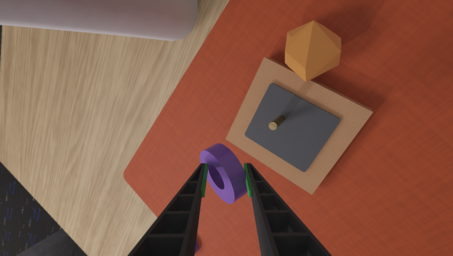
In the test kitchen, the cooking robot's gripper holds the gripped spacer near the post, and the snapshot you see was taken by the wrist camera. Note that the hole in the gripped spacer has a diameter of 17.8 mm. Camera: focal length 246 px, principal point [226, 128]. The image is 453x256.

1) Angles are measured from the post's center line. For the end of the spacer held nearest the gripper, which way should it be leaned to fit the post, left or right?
right
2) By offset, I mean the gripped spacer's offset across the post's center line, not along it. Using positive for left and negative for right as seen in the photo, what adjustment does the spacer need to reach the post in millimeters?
-6 mm
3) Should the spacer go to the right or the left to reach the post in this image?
The right
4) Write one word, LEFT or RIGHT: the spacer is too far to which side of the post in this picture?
LEFT
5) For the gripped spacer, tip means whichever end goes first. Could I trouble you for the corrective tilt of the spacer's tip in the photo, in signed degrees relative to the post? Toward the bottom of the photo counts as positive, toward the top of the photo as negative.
+16°
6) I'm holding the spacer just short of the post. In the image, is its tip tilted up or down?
Up
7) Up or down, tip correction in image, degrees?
Down 16°
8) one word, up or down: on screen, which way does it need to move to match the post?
up
